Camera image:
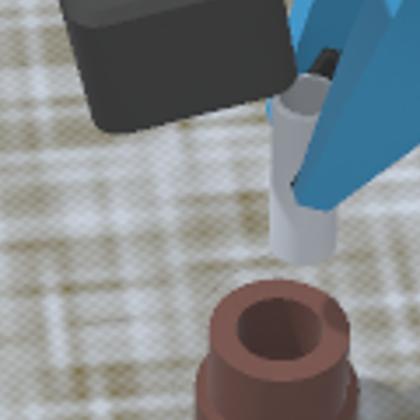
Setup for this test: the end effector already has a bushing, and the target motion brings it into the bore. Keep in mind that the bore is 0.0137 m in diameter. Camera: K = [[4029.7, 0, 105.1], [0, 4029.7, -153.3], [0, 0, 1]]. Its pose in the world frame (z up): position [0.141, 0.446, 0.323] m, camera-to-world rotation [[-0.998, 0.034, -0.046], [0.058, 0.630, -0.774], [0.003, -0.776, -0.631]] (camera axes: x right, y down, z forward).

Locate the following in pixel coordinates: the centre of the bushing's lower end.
(302, 241)
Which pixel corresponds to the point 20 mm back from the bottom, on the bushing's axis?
(305, 147)
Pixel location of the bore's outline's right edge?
(323, 331)
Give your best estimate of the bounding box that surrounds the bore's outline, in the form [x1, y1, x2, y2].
[236, 298, 323, 361]
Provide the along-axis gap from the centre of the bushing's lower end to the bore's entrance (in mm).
14.4
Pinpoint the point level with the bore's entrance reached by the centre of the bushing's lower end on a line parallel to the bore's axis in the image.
(299, 306)
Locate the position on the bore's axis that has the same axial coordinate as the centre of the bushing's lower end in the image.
(282, 264)
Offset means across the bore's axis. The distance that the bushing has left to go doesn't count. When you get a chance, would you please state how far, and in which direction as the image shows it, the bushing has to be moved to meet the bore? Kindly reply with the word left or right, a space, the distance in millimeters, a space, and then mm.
left 3.0 mm
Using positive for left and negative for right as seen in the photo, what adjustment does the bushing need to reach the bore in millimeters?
+3.0 mm
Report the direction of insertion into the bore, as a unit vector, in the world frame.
[0.00, 0.00, -1.00]
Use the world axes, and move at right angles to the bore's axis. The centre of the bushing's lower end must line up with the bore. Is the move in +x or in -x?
+x
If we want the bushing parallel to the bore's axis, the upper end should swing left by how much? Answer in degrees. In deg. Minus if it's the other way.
-1
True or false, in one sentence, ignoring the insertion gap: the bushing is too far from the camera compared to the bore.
True, it is too far from the camera.
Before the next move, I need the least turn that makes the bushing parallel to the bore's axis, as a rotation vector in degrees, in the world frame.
[0, -1, 0]
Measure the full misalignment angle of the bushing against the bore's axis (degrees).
1
